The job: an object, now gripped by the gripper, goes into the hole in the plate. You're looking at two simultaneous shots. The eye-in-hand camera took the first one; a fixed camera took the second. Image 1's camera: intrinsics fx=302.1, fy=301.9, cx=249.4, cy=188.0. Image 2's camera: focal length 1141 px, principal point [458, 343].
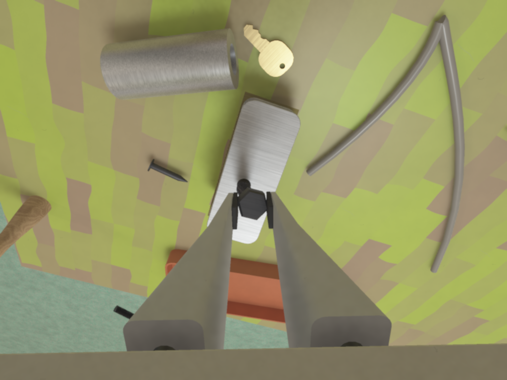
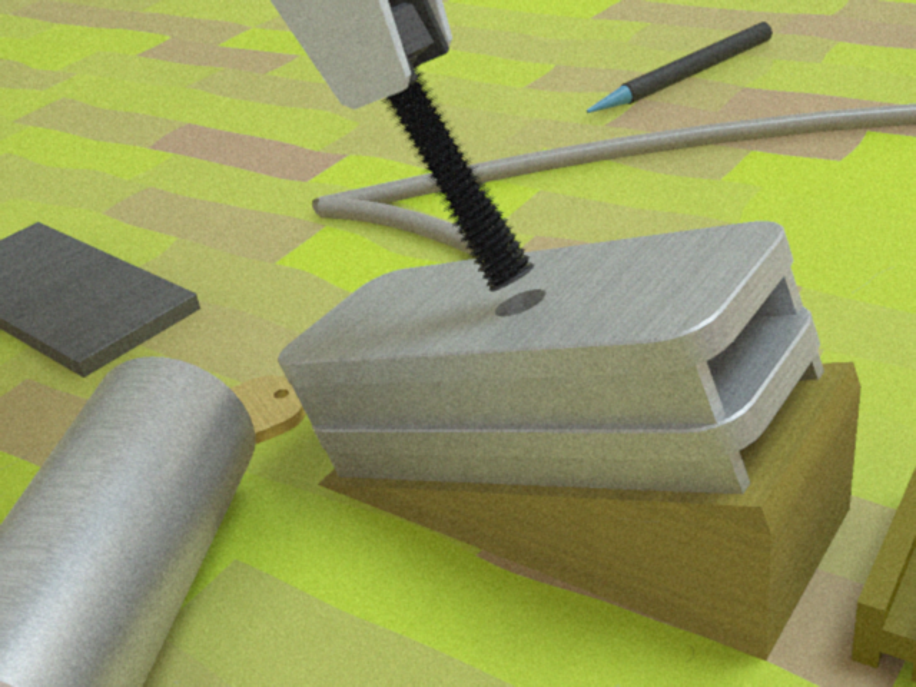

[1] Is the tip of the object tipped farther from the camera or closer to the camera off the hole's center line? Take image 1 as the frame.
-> farther

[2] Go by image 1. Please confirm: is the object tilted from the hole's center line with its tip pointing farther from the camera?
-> yes

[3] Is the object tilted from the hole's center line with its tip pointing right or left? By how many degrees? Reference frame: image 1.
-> 6.6 degrees left

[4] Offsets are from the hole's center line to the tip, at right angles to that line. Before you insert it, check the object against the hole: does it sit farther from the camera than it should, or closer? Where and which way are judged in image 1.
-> Farther

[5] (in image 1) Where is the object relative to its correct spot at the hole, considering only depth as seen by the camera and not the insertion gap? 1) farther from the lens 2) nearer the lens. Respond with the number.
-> 1

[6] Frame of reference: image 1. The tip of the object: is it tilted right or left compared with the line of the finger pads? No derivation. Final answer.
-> left
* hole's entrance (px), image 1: [243, 185]
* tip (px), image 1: [243, 188]
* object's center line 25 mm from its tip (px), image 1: [247, 195]
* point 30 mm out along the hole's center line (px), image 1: [243, 201]
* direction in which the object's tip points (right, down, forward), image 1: [-0.13, -0.17, 0.98]
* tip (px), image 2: [512, 279]
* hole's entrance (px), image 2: [520, 302]
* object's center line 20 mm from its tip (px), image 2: [458, 185]
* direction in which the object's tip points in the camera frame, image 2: [0.50, 0.85, 0.16]
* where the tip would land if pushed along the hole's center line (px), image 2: [522, 303]
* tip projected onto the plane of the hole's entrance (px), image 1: [243, 186]
